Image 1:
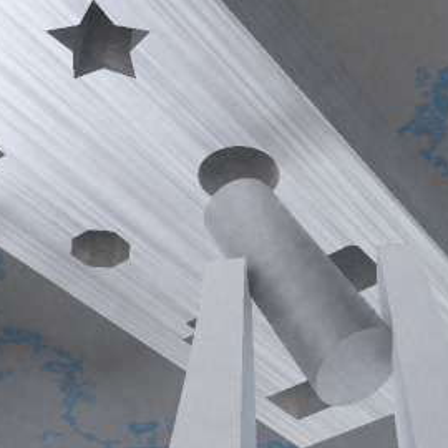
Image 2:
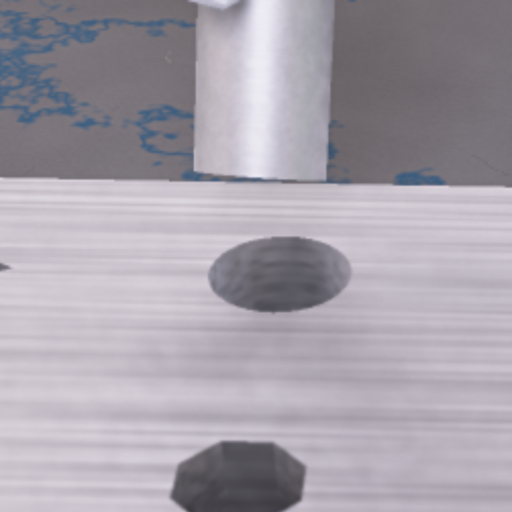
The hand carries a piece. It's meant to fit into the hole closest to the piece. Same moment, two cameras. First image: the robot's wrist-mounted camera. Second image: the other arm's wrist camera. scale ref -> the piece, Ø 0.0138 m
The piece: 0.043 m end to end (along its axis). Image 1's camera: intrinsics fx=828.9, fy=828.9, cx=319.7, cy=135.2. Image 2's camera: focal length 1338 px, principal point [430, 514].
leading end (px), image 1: [239, 211]
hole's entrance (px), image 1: [238, 176]
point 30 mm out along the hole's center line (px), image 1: [239, 303]
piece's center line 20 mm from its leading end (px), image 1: [287, 273]
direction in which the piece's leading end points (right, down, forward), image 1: [-0.46, -0.44, 0.77]
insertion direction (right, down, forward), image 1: [-0.07, -0.67, 0.74]
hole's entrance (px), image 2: [280, 272]
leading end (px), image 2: [260, 175]
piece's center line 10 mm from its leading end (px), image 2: [264, 75]
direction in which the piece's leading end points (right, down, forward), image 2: [-0.07, 0.96, 0.27]
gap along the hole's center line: 11.1 mm
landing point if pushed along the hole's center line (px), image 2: [268, 266]
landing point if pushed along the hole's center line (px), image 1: [239, 168]

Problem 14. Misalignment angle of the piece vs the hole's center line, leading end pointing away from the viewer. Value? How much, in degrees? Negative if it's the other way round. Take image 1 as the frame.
14

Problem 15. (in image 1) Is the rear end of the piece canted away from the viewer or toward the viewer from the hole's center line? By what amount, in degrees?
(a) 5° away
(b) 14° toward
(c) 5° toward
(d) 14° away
b

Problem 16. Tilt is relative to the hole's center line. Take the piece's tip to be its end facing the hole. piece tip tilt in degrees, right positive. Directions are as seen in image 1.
-23

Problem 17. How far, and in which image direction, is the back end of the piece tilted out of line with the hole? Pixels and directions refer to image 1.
23° to the right

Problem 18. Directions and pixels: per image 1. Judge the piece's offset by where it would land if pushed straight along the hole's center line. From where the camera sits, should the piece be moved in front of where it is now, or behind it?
behind

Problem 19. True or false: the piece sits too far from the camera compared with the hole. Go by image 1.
False

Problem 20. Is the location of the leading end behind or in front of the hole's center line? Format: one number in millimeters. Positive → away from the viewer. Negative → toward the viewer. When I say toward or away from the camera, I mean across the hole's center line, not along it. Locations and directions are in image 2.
1.4

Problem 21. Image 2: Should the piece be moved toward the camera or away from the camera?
toward the camera
